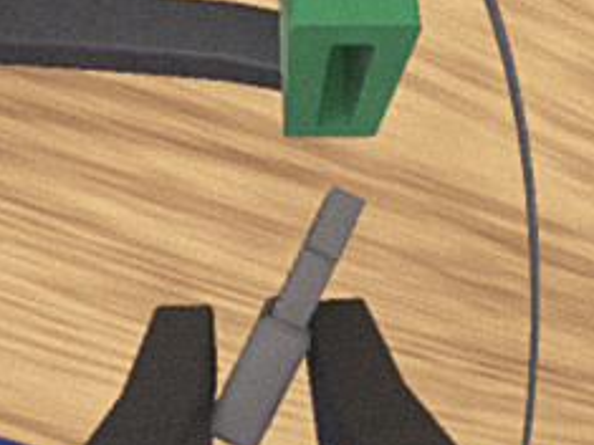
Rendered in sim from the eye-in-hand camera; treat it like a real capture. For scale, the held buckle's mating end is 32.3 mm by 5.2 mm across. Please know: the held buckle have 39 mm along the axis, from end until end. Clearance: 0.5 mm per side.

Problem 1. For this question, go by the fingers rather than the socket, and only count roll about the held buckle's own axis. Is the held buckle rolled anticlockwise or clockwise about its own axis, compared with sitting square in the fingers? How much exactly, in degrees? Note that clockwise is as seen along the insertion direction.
anticlockwise, 3 degrees
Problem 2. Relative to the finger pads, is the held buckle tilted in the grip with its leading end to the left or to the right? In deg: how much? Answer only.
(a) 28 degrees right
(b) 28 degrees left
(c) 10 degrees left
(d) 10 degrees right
a
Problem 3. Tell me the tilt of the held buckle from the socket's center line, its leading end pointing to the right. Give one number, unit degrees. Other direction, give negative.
+28
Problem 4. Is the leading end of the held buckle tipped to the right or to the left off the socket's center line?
right
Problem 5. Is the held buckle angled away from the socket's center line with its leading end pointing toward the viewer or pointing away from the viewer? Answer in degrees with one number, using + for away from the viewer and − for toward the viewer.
-9
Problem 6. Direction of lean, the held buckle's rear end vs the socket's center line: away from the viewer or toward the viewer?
away
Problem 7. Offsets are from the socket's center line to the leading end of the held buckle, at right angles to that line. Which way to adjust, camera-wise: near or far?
Near.
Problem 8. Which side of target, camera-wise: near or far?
Far.
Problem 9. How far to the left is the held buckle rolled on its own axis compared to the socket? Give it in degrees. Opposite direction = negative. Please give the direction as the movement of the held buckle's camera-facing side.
0
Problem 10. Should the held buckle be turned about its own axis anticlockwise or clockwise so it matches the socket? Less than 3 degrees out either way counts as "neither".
neither
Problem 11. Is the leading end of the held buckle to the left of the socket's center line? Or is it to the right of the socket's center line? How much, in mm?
left, 0.6 mm
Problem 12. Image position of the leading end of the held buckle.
(343, 198)
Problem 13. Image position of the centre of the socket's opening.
(341, 91)
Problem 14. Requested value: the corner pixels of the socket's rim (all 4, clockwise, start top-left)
(330, 43), (376, 43), (349, 127), (314, 127)
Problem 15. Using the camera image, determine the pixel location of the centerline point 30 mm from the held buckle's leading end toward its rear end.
(261, 367)
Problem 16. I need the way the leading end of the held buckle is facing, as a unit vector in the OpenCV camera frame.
[0.43, -0.90, 0.02]
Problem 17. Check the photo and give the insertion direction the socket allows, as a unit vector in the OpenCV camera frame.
[-0.01, -0.97, 0.25]
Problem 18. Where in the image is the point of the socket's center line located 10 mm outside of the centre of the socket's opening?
(345, 152)
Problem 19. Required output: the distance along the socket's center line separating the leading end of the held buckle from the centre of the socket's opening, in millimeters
15.1 mm
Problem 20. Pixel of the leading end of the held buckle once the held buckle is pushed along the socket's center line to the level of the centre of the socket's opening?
(338, 109)
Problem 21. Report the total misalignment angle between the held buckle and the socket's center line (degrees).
29 degrees
